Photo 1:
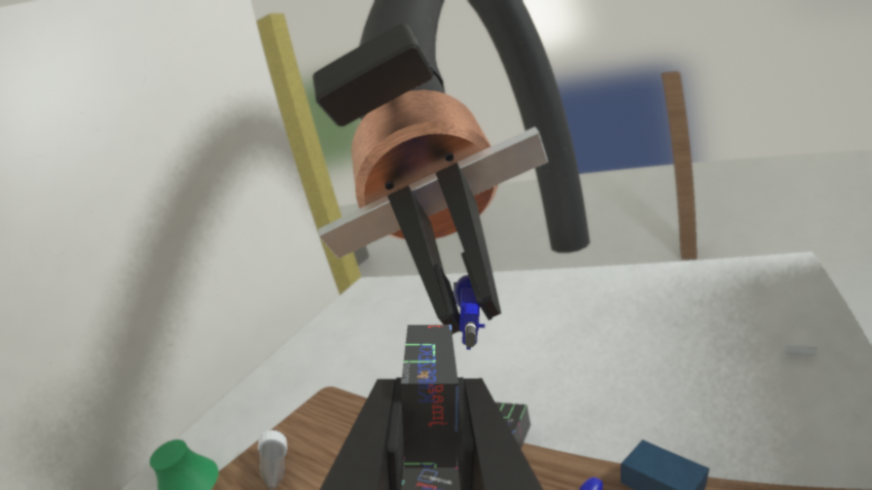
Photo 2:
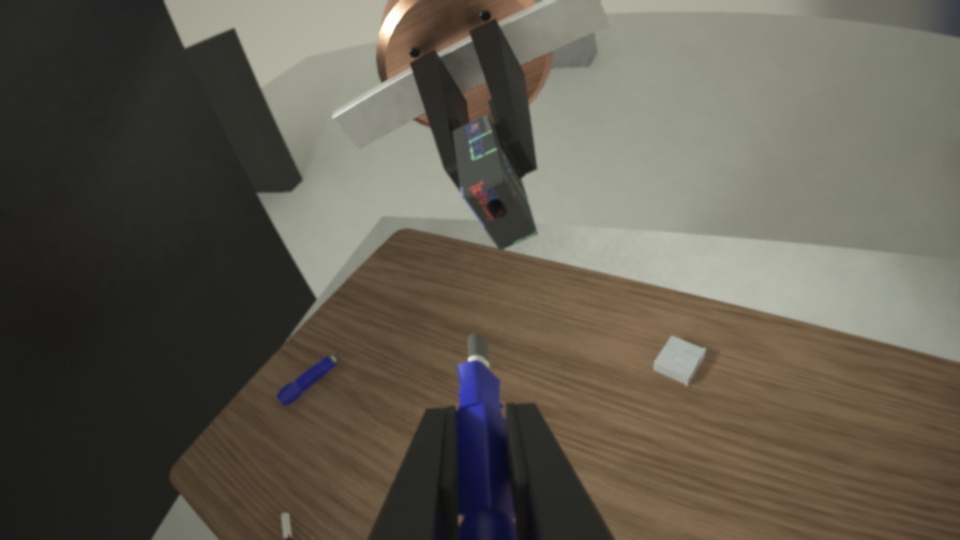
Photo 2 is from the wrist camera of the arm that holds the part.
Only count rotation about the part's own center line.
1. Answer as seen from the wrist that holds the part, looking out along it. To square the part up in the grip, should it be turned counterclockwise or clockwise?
clockwise
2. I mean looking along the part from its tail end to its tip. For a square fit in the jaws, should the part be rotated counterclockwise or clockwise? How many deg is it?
26.9° clockwise
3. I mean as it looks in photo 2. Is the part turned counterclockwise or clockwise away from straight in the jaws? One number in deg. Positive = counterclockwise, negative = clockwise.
+26.9
